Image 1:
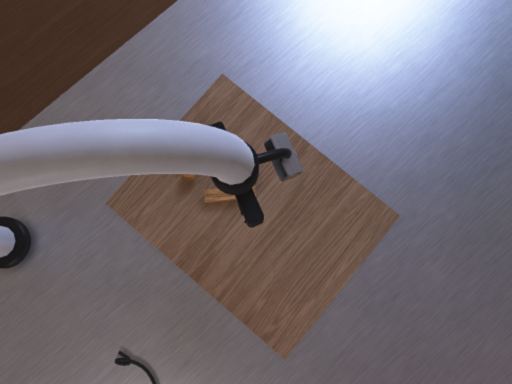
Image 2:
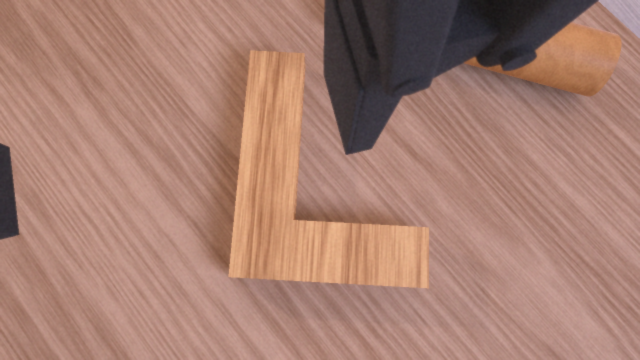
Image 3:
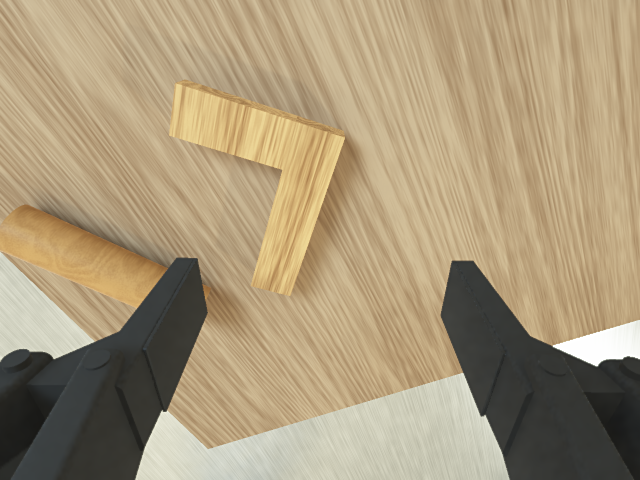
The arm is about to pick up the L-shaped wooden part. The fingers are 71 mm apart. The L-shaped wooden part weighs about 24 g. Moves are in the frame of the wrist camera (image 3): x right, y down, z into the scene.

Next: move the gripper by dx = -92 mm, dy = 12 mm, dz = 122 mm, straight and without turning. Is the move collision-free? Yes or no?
No
